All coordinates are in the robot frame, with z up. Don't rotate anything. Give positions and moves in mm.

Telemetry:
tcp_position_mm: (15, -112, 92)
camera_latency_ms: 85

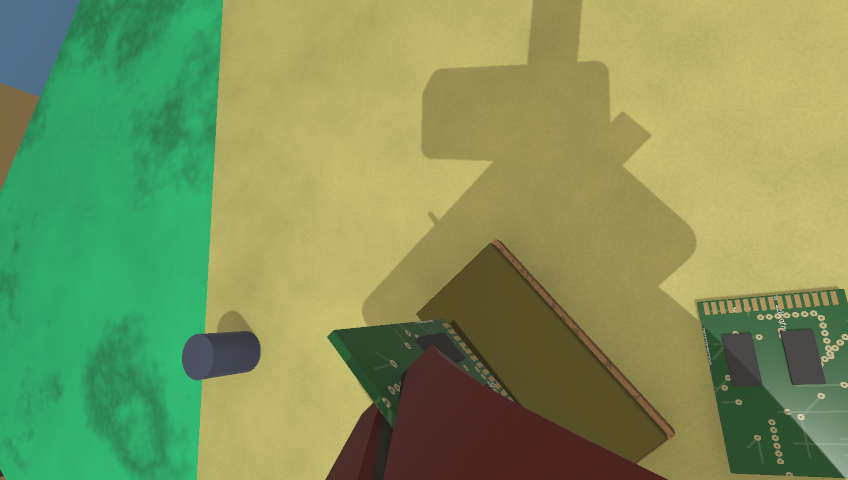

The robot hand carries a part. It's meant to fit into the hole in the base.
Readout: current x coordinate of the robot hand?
15 mm
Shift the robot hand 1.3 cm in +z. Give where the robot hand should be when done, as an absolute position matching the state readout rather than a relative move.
(15, -112, 105)
